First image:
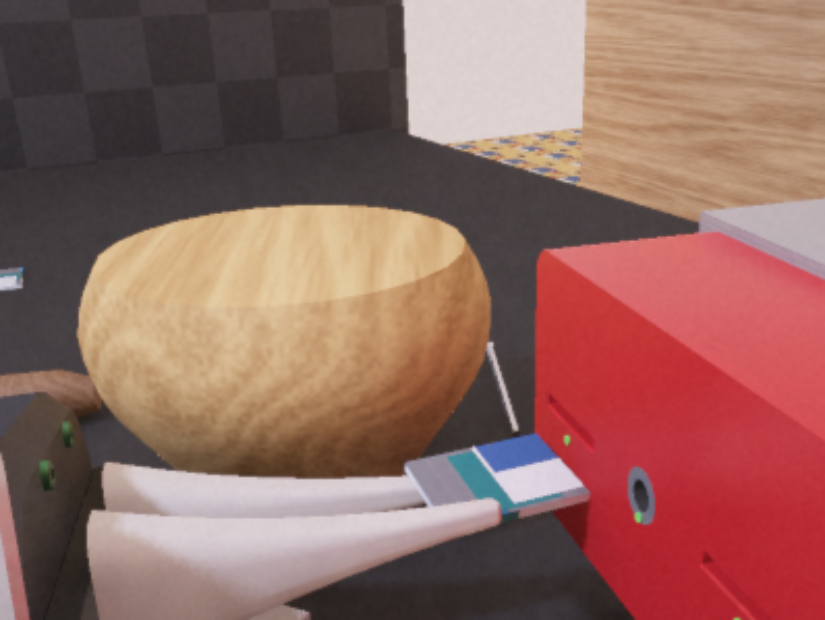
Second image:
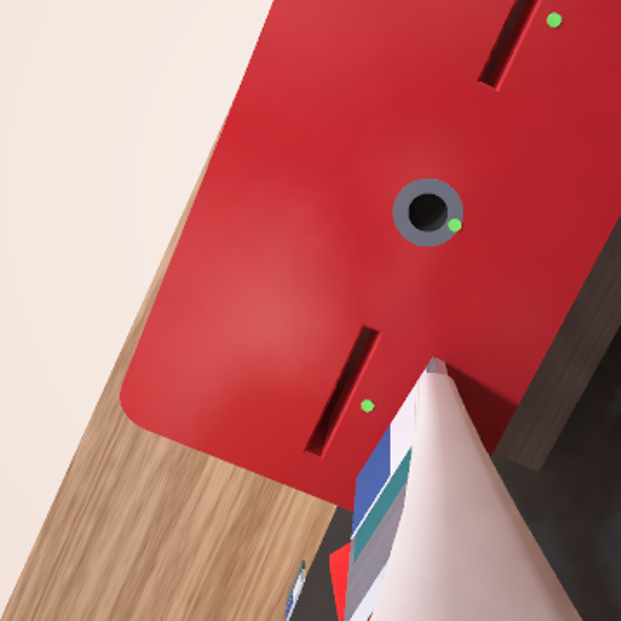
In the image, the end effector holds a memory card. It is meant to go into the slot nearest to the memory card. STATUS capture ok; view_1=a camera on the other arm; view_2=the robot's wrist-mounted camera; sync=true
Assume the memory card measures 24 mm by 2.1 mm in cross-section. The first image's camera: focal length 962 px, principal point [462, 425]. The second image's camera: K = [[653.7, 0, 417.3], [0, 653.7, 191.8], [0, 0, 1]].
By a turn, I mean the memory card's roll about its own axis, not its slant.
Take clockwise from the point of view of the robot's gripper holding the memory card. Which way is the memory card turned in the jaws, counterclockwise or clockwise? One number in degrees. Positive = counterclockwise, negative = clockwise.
-21
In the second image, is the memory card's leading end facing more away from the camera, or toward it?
Away
